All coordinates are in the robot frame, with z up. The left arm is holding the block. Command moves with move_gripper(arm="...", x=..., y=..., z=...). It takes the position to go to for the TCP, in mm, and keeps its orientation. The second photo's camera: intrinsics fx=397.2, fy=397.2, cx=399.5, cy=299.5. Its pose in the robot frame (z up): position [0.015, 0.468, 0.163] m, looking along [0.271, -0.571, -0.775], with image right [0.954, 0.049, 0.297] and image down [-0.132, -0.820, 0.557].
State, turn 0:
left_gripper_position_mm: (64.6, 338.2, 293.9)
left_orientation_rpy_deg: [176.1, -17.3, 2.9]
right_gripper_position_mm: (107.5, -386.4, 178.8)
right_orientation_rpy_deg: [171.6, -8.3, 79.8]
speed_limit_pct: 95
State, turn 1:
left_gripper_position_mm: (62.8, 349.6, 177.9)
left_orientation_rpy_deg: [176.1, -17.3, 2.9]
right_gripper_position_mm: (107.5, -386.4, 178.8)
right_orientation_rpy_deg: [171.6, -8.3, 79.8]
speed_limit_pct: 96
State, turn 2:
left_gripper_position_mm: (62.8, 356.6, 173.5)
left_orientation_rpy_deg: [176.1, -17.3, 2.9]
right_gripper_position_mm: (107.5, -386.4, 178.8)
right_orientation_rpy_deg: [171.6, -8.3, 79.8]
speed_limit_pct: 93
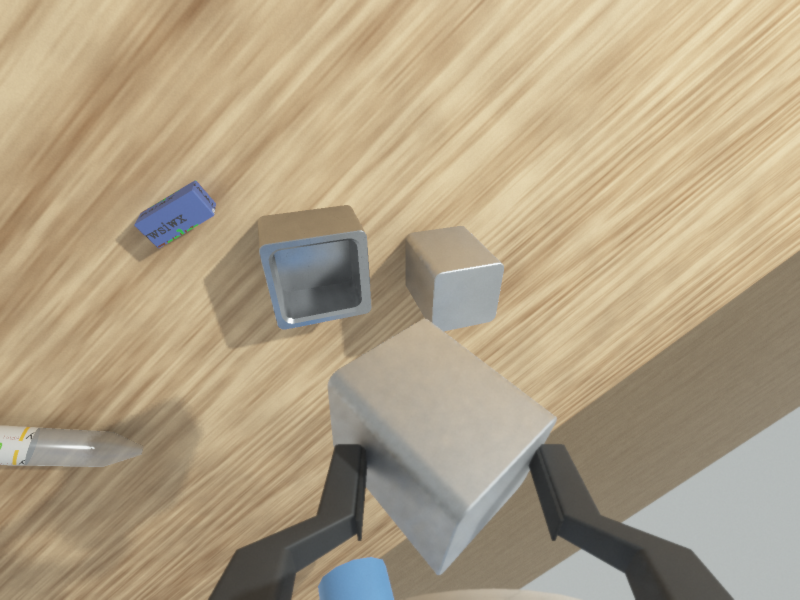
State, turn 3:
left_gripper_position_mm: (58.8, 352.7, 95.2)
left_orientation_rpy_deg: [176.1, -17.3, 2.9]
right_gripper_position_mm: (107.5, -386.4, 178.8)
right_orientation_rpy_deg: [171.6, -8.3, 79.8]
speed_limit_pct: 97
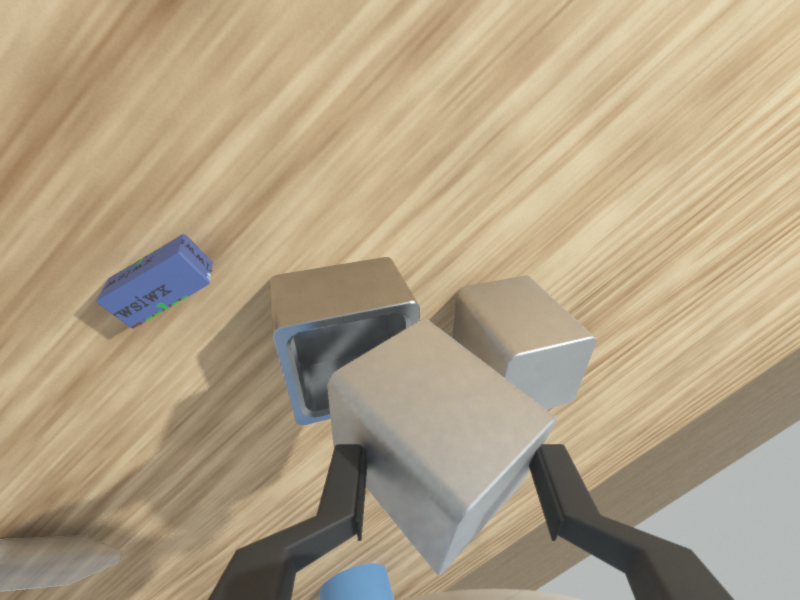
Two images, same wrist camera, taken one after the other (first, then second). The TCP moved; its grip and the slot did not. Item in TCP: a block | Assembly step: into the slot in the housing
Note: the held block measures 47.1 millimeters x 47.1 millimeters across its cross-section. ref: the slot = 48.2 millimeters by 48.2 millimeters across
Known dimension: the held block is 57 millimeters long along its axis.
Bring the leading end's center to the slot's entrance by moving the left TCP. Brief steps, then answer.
Now at (58.8, 352.7, 95.2)
Move by (-5.9, -9.3, -20.4)
x: 58.8 - 5.9 = 52.9
y: 352.7 - 9.3 = 343.4
z: 95.2 - 20.4 = 74.8
=> move_gripper(arm="left", x=52.9, y=343.4, z=74.8)
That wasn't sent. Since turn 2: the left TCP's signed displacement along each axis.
(-4.0, -3.9, -78.3)
